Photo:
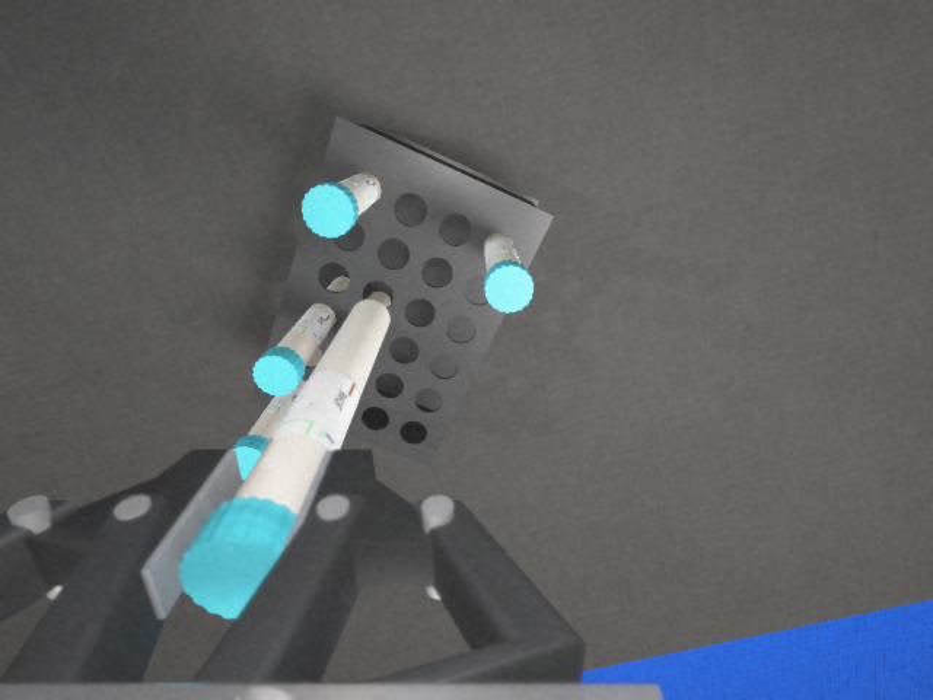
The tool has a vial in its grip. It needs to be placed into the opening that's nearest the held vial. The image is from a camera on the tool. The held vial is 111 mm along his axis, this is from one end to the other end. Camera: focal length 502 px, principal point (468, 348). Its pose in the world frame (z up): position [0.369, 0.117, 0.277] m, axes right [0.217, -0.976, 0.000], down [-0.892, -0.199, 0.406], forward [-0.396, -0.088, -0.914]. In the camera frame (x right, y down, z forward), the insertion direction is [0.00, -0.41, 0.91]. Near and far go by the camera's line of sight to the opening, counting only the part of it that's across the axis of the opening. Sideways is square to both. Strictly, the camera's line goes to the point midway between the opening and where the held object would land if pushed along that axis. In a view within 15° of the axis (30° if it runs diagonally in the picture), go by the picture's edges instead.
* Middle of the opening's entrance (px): (393, 254)
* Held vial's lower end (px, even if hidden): (371, 316)
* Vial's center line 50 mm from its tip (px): (336, 384)
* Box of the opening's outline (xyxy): [377, 238, 409, 270]
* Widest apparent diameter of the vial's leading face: 35 px
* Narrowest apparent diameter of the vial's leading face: 32 px
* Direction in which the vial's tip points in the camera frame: [0.00, -0.41, 0.91]
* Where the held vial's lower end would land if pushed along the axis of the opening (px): (394, 270)
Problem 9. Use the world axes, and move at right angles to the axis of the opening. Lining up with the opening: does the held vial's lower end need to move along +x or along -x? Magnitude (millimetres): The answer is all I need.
+x, 7.1 mm
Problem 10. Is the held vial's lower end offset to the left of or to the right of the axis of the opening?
Right
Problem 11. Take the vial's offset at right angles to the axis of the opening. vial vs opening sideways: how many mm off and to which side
3.8 mm, right
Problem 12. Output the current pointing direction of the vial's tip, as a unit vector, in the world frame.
[0.00, 0.00, -1.00]
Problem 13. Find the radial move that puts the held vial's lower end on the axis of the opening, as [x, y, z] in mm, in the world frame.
[7.1, 1.7, 0.0]
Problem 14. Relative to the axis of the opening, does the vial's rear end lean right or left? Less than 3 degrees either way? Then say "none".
none
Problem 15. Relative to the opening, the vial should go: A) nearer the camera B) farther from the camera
A
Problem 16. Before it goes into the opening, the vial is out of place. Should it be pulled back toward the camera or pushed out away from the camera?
Pulled back
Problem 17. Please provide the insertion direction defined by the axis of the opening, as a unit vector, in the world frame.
[0.00, 0.00, -1.00]
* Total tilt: 0 degrees
